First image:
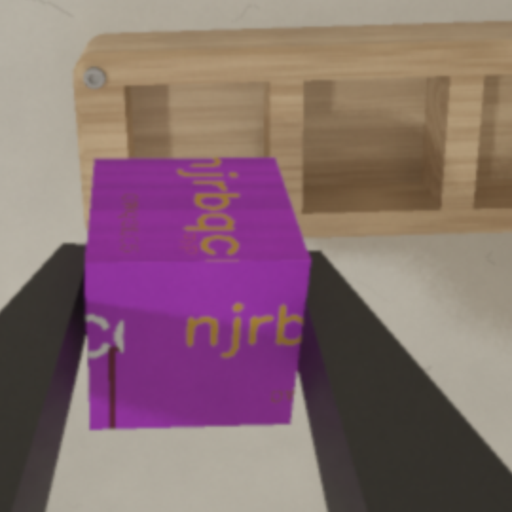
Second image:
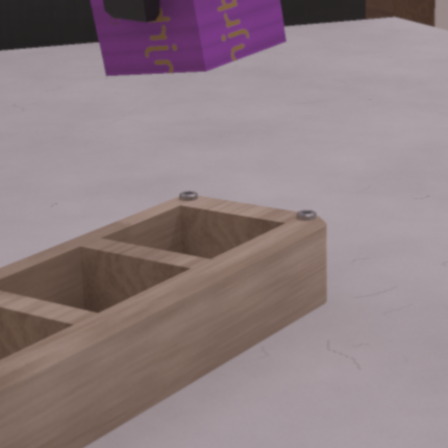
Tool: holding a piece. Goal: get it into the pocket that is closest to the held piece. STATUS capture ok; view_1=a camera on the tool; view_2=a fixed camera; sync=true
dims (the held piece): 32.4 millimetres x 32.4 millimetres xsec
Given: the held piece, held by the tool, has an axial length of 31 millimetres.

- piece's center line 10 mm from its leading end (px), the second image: [189, 19]
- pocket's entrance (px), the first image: [198, 152]
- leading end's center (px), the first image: [182, 233]

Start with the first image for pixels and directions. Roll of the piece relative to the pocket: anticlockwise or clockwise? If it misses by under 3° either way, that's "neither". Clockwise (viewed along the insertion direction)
clockwise

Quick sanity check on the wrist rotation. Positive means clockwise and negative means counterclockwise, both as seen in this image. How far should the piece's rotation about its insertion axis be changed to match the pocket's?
-3.6°

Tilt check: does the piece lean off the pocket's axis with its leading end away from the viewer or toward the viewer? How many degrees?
toward, 7.6°

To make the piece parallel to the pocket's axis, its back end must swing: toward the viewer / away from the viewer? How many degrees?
toward, 7.6°
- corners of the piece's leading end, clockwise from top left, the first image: [94, 157], [275, 157], [262, 302], [96, 304]
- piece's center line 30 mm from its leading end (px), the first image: [194, 345]
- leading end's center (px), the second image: [196, 59]
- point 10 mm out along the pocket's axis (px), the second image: [193, 192]
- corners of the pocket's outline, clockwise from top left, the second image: [100, 238], [180, 205], [286, 223], [210, 259]
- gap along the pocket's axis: 43.7 mm
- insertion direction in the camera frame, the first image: [0.00, -0.31, 0.95]

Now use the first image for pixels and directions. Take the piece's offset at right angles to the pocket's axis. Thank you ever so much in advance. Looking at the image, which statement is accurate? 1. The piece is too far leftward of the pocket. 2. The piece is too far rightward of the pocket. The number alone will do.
1

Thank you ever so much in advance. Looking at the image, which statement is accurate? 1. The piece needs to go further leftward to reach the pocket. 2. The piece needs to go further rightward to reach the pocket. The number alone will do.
2
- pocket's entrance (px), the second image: [194, 230]
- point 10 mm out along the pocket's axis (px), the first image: [199, 167]
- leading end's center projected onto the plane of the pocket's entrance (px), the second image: [202, 227]
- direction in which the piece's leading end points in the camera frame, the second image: [0.17, 0.94, 0.29]
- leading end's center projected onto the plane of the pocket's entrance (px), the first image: [184, 151]

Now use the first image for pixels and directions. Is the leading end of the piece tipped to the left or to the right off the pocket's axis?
left
